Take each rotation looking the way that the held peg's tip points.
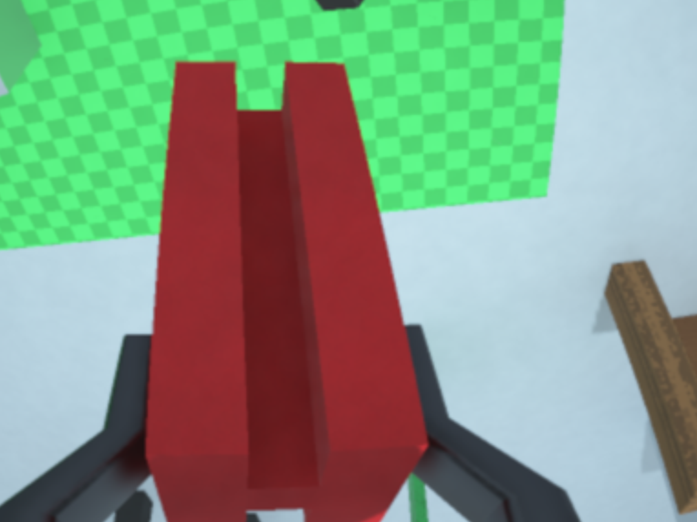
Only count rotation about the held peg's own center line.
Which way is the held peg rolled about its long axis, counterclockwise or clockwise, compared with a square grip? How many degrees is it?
3.9° clockwise
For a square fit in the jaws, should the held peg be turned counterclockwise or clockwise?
counterclockwise
